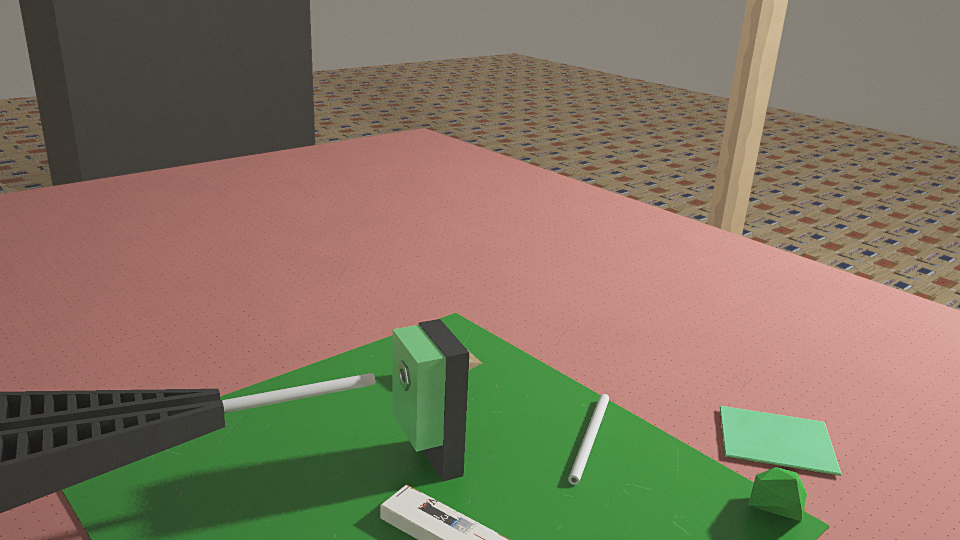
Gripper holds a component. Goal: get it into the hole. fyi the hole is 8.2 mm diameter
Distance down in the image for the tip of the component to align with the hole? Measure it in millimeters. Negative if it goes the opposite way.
1.7
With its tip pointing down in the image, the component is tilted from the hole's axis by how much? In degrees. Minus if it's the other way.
1
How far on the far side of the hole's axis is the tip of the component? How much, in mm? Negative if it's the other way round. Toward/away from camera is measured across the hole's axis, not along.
2.9
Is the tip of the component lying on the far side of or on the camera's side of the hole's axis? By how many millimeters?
far side, 2.9 mm
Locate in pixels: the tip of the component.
(373, 378)
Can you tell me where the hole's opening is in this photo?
(402, 376)
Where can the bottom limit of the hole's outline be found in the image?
(403, 383)
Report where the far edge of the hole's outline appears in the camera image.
(400, 376)
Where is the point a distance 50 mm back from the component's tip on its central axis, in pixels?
(286, 395)
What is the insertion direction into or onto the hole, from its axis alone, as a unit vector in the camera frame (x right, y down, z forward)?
[0.90, -0.13, 0.41]
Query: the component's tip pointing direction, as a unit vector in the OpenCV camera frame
[0.90, -0.12, 0.42]
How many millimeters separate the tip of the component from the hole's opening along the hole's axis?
16.6 mm
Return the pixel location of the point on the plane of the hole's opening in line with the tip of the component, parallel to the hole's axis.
(400, 373)
